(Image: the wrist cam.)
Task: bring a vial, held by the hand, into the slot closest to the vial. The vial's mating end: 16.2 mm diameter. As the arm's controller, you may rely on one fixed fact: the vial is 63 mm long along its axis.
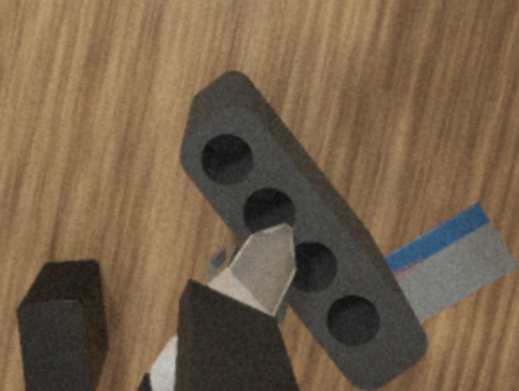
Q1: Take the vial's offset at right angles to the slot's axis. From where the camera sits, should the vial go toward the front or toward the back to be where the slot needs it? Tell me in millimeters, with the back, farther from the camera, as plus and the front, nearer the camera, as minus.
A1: -4.7 mm
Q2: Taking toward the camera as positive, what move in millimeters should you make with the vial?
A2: 4.7 mm
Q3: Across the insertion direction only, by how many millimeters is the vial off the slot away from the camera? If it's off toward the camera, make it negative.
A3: +4.7 mm
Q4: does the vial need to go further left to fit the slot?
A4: yes
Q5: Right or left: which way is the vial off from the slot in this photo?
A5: It's off to the right.
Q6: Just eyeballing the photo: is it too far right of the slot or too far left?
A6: It's too far right.
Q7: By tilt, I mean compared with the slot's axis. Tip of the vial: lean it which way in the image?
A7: Left
